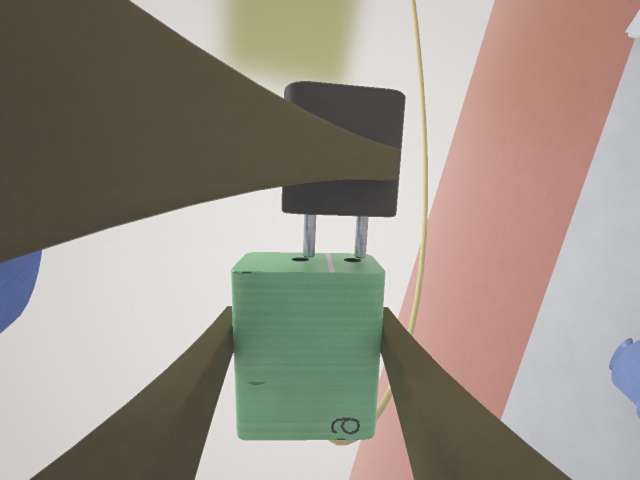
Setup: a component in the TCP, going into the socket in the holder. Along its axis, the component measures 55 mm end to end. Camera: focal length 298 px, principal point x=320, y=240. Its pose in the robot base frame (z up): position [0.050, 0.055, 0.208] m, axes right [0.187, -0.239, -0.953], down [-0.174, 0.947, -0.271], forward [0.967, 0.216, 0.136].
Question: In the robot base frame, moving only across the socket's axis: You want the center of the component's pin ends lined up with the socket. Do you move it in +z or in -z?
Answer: +z

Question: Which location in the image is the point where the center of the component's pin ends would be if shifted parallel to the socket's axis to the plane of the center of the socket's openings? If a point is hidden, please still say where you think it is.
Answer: x=334, y=259

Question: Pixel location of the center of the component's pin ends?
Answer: x=334, y=257

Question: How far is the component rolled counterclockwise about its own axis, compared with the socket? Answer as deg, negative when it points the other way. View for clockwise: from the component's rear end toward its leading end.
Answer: 6

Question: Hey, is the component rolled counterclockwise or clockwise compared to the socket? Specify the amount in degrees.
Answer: Counterclockwise, 6 degrees

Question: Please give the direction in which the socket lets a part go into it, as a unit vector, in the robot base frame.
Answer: [0.00, 0.98, -0.22]

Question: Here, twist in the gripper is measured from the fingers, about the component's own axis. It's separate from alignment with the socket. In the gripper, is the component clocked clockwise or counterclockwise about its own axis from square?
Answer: Clockwise

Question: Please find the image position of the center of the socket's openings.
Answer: x=326, y=259

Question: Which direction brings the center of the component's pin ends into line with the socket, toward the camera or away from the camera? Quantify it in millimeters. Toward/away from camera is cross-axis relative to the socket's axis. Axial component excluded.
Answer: Toward, 0.6 mm

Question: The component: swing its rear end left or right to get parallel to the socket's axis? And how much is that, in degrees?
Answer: Left, 1 degree

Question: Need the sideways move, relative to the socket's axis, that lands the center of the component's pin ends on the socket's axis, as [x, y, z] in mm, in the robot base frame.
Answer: [-1.0, 0.6, 2.7]

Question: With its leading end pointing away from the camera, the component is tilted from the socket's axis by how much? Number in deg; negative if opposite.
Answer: -2

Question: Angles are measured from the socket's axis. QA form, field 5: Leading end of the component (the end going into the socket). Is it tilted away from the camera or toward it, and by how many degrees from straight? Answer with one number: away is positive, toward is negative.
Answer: -2°

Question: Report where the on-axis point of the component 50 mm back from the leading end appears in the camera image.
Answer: x=341, y=113

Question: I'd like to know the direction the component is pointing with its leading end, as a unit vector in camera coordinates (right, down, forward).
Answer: [-0.04, 0.99, 0.15]

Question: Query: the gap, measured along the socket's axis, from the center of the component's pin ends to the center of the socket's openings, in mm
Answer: 1.0 mm
